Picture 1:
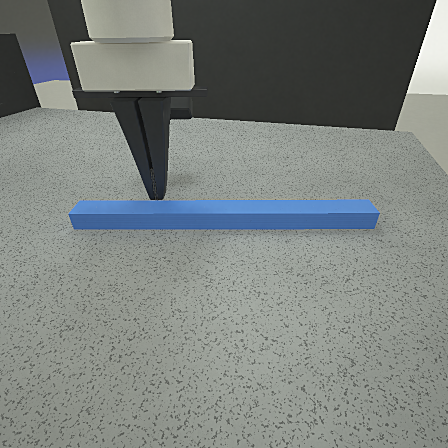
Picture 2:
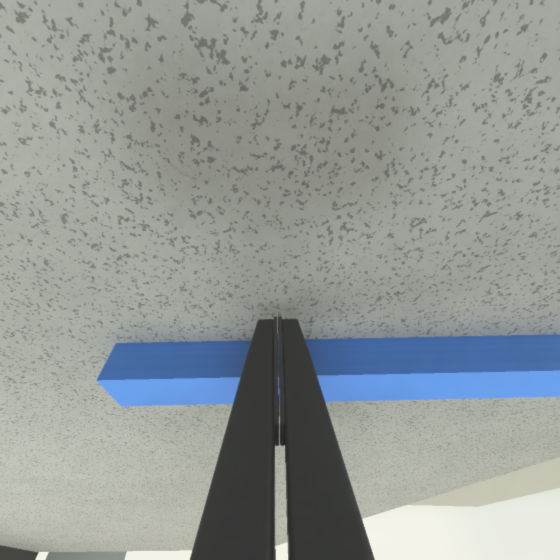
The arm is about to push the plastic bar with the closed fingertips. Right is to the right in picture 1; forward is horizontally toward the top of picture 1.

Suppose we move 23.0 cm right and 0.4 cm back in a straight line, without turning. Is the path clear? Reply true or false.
true
